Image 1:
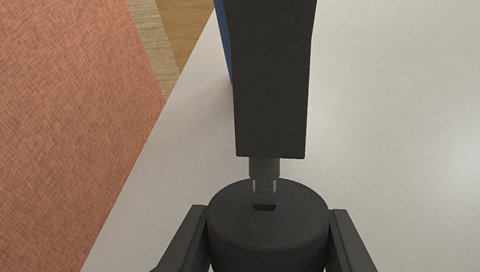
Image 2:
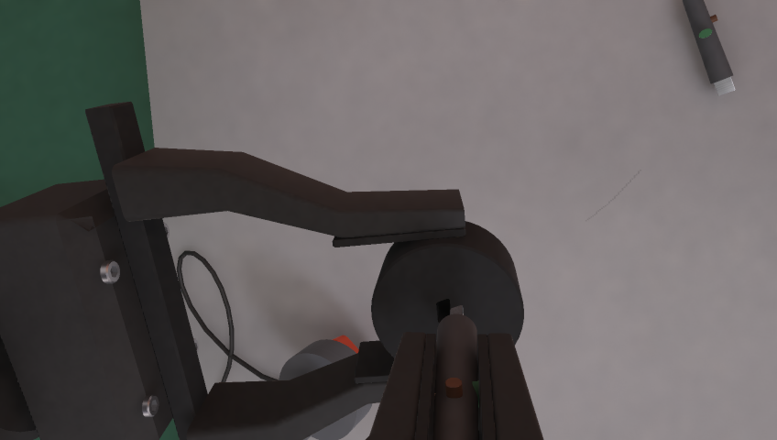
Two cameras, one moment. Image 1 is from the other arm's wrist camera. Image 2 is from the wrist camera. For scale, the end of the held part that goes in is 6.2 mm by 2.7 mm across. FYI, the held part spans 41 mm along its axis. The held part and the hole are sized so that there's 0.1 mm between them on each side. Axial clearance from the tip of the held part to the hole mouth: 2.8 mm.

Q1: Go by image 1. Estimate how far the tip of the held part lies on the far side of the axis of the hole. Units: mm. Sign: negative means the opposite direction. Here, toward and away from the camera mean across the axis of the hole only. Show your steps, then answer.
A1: Image 1: leading end at [264, 192], hole at [264, 207]
Image 2: leading end at [457, 318], hole at [443, 312]
Let g be the gap along the axis, d the offset away from image 1's camera, and s the offset to the right in image 1
s ≈ 0.0 mm
In image 1 it looks 3.9 mm out along the axis: 0.82 g + 0.58 d = 3.9
In image 2 it looks 2.8 mm across the axis (right is positive): 0.99 d + 0.16 s = 2.8
Solving: g = 2.8 mm, d = 2.8 mm
=> 2.8

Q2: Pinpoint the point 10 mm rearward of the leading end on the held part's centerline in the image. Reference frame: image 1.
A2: [264, 159]

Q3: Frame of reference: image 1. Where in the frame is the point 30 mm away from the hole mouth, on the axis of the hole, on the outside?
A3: [264, 99]

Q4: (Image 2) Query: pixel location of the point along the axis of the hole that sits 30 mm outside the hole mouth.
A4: [438, 403]

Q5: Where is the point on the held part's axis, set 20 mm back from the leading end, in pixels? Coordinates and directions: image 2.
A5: [456, 375]

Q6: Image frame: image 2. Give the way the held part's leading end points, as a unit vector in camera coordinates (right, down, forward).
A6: [0.12, -0.33, 0.94]

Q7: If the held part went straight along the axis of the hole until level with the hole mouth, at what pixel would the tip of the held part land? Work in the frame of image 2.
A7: [457, 311]

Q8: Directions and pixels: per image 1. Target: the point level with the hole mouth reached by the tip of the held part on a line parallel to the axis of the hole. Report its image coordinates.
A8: [264, 201]
